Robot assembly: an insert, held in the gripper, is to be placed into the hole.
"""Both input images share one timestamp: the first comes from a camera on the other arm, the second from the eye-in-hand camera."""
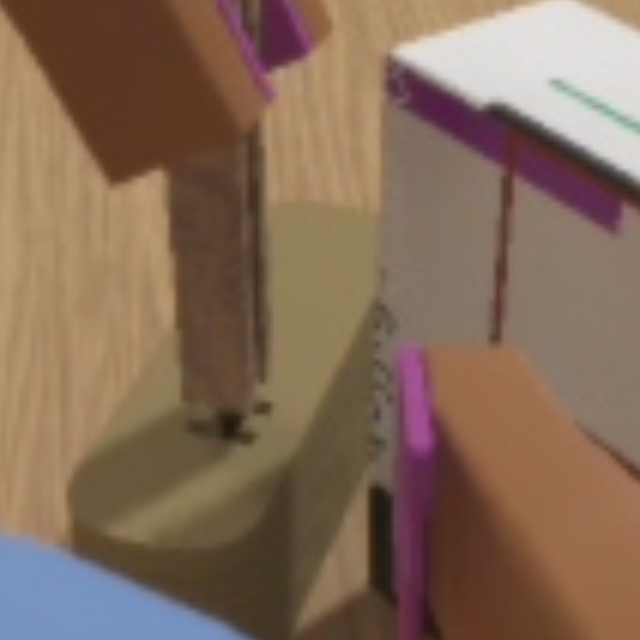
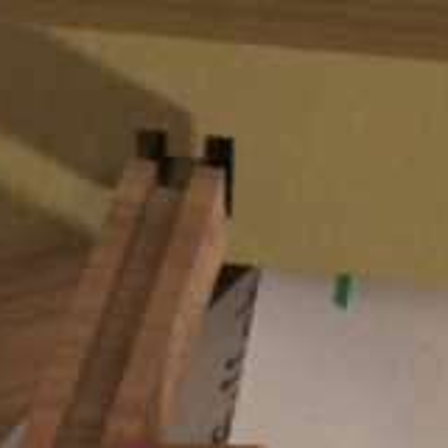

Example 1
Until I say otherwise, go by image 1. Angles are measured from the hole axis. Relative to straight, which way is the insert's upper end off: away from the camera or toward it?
Its upper end is off toward the camera.
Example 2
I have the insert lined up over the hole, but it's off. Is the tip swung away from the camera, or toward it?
Away from the camera.
